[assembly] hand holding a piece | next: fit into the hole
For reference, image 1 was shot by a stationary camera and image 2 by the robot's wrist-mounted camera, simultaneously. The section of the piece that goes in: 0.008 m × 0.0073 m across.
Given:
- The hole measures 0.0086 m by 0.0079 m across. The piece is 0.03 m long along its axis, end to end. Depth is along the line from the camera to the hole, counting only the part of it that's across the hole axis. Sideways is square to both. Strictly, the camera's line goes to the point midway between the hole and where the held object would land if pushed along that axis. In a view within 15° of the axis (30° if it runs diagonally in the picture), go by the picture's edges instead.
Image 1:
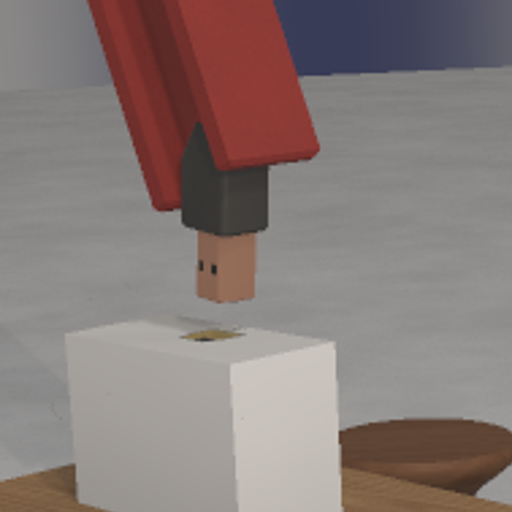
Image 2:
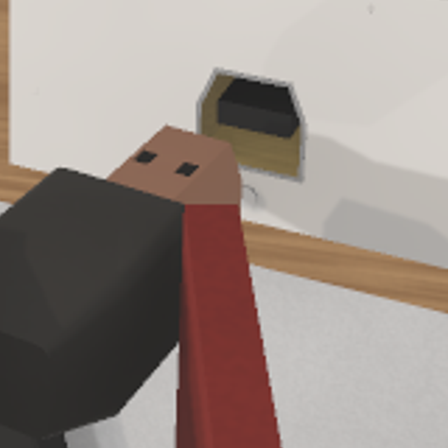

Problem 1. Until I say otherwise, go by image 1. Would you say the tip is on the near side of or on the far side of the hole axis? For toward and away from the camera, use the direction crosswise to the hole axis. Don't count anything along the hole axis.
near side

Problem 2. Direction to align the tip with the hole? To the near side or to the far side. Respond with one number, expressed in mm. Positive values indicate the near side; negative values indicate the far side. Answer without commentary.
-0.6

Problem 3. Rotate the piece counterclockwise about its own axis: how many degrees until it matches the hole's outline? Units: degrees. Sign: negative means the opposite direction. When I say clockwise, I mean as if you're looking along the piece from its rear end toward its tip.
0.0

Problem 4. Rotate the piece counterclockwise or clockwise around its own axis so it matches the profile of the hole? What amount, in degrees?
0.0°

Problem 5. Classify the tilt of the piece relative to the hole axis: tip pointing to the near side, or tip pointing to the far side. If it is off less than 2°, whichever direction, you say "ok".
far side

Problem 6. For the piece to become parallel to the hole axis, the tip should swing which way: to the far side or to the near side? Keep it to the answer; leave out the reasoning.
near side

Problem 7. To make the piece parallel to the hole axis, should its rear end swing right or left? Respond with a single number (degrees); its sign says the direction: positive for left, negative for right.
+3.8

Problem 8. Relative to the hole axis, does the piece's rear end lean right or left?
right

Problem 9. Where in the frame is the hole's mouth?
(210, 335)

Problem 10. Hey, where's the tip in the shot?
(223, 297)

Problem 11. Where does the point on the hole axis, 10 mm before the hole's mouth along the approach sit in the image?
(207, 278)

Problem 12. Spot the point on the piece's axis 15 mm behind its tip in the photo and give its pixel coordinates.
(224, 210)

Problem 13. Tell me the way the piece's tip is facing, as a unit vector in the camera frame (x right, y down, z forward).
[-0.02, 0.94, 0.35]

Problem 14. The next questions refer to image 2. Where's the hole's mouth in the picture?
(250, 123)

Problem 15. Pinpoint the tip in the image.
(197, 173)

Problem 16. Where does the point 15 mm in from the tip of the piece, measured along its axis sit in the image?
(105, 264)

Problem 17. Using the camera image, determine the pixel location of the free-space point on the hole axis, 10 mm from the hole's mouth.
(209, 179)

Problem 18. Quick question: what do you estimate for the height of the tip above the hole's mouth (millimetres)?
6.7

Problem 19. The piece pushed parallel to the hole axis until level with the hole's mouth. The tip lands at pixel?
(224, 136)

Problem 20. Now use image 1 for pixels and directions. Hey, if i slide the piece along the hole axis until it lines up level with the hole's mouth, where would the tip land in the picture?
(225, 335)

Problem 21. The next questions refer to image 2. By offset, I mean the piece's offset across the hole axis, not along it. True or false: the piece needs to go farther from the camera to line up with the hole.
False

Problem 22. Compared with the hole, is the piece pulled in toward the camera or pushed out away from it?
Pushed out

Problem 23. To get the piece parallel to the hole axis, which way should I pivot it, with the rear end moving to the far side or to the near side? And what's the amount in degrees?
3.0° to the near side
